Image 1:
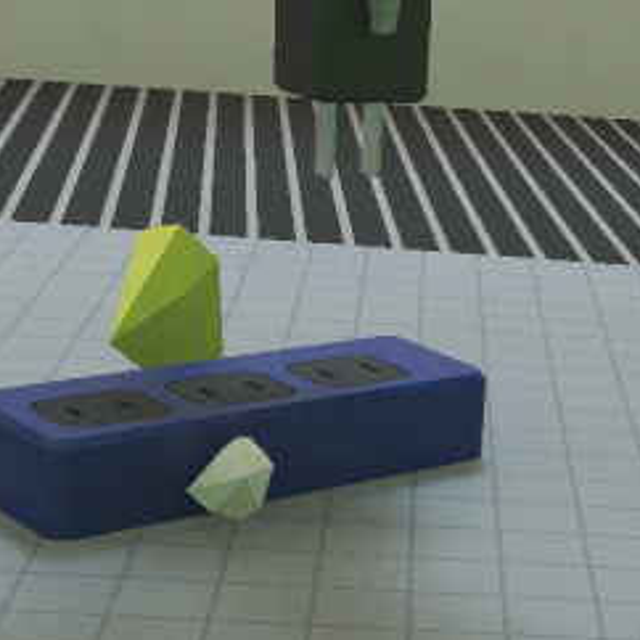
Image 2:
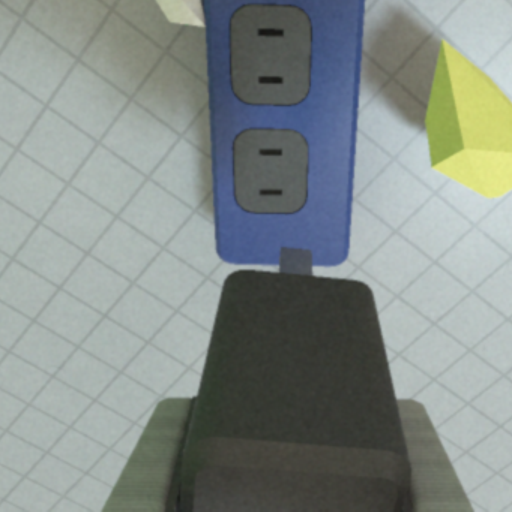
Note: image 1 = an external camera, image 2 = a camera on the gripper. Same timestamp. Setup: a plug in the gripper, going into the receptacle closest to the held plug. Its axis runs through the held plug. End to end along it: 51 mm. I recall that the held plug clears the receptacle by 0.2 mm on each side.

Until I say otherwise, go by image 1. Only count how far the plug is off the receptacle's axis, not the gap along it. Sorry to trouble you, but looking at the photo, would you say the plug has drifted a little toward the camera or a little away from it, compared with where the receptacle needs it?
away
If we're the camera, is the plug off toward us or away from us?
away from us
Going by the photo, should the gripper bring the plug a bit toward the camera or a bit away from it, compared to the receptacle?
A bit toward the camera, 8.4 mm.
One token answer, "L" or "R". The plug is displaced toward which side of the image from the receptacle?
L
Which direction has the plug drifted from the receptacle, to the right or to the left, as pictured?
It has drifted to the left.
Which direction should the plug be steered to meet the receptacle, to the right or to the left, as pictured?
It should be steered to the right.
